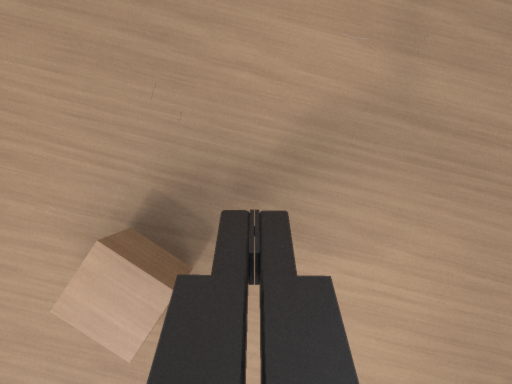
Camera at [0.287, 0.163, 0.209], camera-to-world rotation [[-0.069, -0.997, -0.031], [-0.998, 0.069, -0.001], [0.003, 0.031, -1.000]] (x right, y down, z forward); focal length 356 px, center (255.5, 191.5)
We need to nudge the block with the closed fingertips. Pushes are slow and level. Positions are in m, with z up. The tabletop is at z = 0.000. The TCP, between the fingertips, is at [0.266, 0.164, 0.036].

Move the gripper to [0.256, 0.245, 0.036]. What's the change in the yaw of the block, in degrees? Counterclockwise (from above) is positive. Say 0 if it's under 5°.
33

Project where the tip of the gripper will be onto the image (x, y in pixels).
[91, 256]

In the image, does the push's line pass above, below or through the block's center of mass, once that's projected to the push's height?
Above it

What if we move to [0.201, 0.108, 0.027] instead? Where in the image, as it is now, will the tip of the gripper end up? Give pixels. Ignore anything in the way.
[371, 339]
